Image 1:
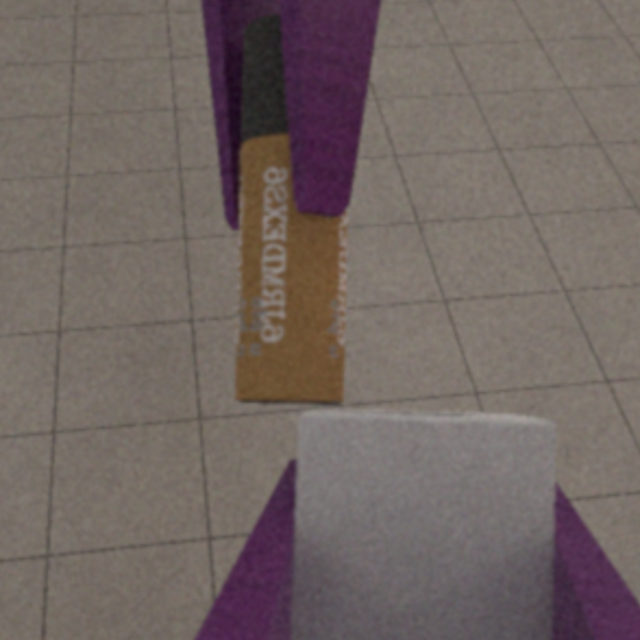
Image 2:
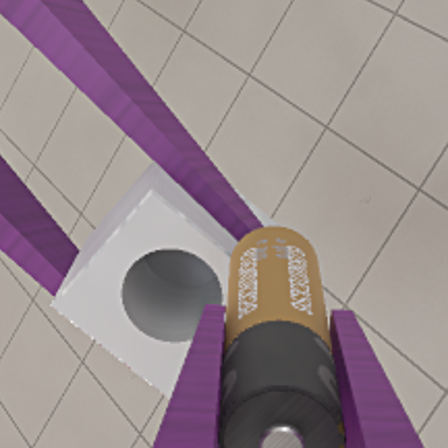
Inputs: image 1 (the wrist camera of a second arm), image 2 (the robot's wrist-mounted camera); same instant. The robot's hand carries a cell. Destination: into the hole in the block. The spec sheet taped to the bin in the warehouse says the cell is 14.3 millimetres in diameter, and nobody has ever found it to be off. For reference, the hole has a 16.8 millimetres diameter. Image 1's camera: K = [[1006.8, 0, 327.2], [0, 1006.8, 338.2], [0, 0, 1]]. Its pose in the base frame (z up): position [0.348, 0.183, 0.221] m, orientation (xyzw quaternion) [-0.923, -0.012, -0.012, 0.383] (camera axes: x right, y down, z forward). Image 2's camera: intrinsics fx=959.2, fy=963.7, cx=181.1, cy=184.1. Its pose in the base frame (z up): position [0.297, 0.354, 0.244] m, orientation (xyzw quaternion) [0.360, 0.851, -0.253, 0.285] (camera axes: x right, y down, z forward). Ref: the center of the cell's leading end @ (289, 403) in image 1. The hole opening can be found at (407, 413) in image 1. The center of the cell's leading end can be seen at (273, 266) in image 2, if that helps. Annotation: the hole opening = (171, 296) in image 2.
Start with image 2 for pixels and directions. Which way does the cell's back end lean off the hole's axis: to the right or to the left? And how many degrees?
Right, 2°
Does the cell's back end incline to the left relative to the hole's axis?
No
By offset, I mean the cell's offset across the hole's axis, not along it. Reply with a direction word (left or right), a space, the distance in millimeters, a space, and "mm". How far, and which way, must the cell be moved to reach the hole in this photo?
left 16 mm
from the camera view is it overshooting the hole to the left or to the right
to the right
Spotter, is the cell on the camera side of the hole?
Yes
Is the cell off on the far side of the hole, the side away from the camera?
No
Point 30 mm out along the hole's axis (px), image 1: (414, 168)
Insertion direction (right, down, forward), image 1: [-0.03, 1.00, -0.05]
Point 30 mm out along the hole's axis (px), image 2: (147, 388)
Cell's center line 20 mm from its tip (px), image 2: (276, 322)
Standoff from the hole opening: 1 mm
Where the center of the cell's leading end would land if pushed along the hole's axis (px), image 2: (273, 265)
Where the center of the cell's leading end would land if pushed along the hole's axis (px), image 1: (289, 407)
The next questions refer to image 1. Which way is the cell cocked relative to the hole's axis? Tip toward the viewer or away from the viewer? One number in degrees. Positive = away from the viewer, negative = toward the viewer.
-1
